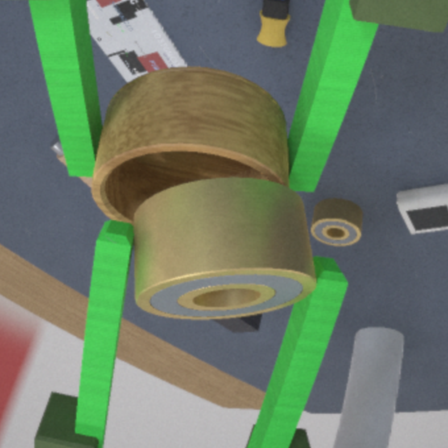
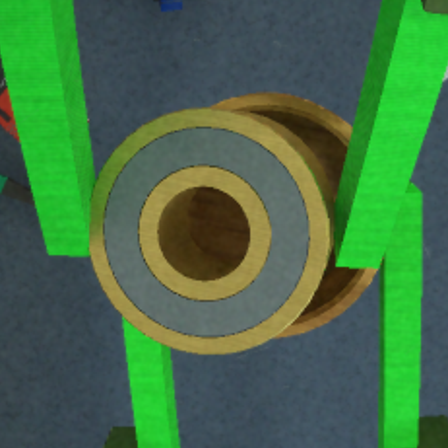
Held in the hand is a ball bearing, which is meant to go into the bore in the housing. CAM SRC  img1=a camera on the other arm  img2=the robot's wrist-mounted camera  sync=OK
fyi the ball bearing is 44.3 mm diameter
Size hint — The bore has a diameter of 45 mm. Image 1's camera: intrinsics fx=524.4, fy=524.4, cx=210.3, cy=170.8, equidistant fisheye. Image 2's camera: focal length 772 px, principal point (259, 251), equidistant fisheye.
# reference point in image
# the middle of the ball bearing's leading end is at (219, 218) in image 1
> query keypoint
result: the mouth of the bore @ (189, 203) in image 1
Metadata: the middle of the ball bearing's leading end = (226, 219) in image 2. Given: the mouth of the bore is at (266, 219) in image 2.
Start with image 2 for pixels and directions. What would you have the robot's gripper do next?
Swing the ball bearing's tail end 8 degrees right and 3 degrees down in the image, pivoting on its leading end. Move the ball bearing 8.0 mm right and 0.5 mm down in the image. Then slide it straight in.
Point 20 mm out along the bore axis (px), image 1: (184, 274)
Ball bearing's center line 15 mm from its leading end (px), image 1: (224, 273)
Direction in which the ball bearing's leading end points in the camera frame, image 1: [-0.08, -0.87, 0.48]
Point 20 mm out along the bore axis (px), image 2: (265, 238)
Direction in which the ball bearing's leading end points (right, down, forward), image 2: [0.15, -0.16, 0.98]
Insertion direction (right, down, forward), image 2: [0.02, -0.21, 0.98]
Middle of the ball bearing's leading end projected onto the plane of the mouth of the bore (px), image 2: (227, 216)
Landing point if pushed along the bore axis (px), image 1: (219, 207)
